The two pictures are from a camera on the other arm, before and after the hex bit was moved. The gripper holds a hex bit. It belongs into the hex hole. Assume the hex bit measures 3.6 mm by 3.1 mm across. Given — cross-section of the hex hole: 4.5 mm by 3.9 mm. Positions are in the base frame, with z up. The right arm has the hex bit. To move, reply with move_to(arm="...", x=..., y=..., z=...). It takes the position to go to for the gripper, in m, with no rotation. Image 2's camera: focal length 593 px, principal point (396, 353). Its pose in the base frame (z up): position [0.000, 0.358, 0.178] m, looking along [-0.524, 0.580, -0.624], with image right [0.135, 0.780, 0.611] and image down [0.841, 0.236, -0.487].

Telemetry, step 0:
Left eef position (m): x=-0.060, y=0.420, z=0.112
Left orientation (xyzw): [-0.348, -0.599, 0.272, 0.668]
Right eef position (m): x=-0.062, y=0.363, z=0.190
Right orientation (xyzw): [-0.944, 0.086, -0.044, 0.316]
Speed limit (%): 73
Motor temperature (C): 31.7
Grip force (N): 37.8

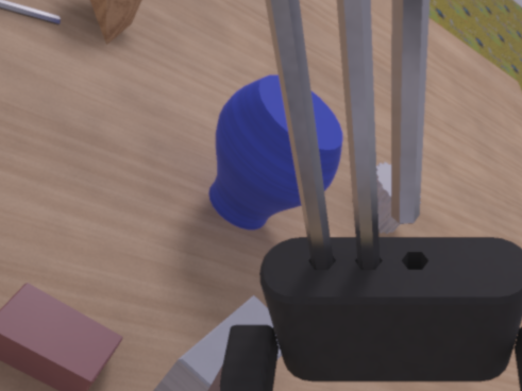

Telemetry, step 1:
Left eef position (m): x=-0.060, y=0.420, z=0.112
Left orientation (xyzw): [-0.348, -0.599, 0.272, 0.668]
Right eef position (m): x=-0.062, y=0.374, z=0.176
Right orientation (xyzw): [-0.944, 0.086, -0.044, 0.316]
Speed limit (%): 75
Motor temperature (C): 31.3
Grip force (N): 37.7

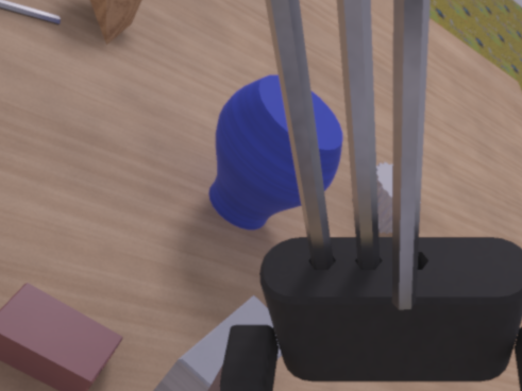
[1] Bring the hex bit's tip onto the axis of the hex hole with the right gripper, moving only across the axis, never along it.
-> move_to(arm="right", x=-0.072, y=0.377, z=0.178)
